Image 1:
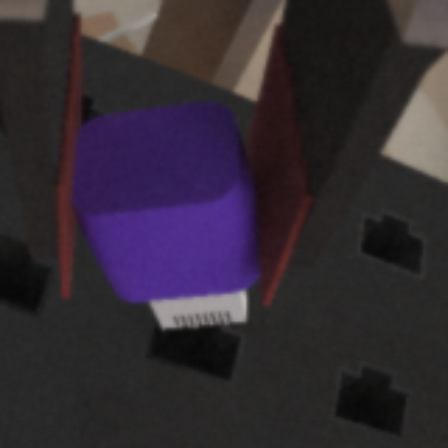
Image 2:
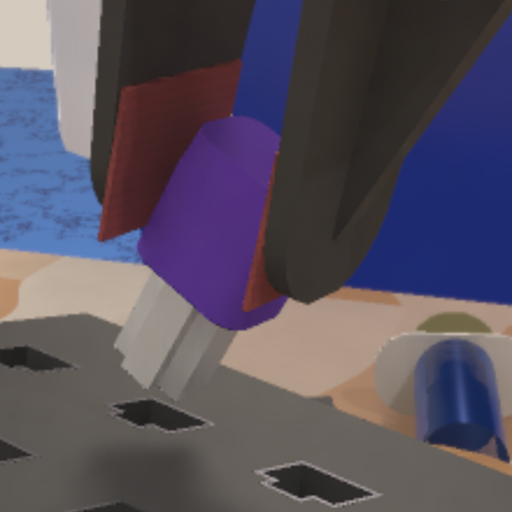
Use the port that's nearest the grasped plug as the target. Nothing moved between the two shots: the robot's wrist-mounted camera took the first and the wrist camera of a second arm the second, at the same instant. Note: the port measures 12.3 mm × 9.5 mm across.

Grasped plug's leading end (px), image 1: (204, 304)
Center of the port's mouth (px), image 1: (197, 345)
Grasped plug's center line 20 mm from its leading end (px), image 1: (178, 228)
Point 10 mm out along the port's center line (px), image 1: (221, 324)
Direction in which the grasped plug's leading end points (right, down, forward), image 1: [0.28, 0.56, 0.78]
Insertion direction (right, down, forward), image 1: [-0.19, 0.47, 0.86]
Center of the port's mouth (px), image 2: (159, 414)
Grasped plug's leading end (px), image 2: (158, 368)
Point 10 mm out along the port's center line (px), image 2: (166, 343)
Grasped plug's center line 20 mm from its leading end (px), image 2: (223, 251)
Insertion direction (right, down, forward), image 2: [-0.10, 0.97, 0.24]
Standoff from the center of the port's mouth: 8 mm
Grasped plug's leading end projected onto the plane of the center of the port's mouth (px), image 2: (153, 422)
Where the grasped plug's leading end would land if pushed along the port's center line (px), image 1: (187, 321)
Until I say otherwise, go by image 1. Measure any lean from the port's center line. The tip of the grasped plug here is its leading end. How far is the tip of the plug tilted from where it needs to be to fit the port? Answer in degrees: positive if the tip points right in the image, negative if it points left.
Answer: +27°
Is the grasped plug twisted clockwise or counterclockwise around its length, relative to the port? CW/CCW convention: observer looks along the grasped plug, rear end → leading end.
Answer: Counterclockwise
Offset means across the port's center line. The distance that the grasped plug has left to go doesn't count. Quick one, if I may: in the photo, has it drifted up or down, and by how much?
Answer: Up, 4 mm
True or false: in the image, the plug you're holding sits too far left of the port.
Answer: True
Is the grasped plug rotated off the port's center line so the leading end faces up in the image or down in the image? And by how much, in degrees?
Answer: 7 degrees down
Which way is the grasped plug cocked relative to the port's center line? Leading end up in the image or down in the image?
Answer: Down
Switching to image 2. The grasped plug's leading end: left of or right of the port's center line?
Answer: Left
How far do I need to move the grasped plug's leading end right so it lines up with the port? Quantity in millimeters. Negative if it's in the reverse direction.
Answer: 1
